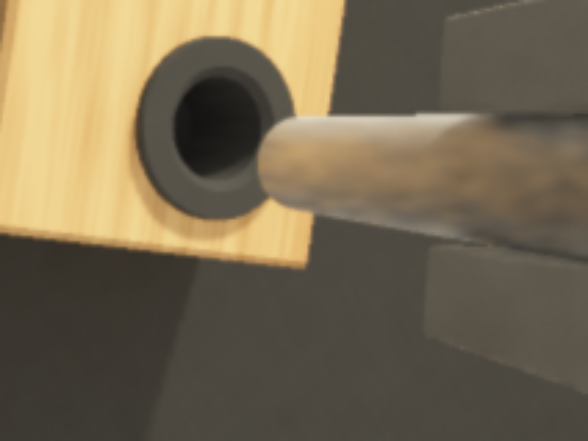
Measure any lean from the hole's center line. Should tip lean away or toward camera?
toward

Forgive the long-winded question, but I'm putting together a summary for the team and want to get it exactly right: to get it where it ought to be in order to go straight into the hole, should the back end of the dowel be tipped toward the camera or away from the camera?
Away

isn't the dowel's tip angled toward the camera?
no

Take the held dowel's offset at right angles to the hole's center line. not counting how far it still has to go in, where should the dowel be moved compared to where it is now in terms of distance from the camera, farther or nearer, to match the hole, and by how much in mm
nearer, 1 mm

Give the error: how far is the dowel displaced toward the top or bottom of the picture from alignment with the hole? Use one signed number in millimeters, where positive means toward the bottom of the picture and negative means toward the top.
+4 mm

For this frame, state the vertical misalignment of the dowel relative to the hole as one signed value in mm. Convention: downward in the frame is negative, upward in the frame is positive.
-4 mm

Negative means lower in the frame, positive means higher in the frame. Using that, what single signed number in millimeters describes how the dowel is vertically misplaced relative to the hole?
-4 mm
